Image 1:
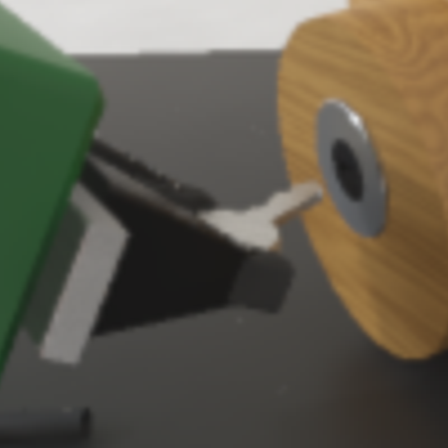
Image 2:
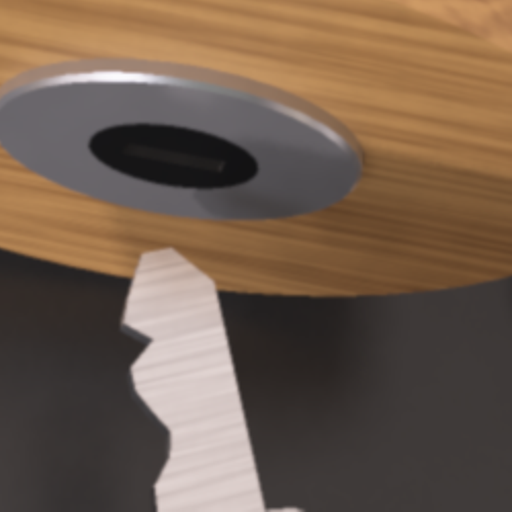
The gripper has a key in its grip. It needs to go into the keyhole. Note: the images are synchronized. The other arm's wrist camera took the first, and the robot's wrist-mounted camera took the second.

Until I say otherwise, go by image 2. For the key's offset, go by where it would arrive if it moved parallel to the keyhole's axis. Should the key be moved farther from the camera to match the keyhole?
No

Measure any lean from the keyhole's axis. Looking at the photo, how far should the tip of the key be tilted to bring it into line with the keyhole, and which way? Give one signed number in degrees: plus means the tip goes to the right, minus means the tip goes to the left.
21°

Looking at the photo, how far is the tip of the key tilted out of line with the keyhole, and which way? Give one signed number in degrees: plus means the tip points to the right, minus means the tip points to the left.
-21°
